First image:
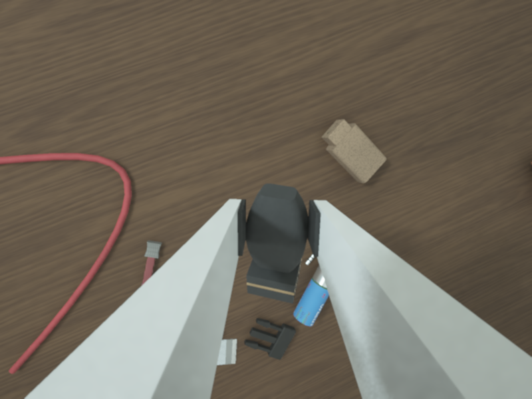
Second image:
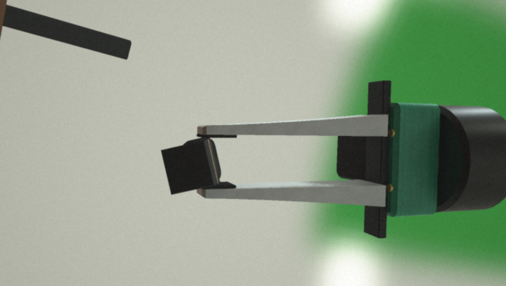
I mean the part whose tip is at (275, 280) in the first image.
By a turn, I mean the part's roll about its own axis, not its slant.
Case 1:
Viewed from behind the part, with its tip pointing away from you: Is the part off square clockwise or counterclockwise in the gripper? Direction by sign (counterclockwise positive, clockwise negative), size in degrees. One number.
-14
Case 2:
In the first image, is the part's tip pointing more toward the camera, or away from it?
away
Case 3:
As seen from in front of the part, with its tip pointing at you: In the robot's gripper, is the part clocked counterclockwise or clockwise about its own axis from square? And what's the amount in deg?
counterclockwise, 14°
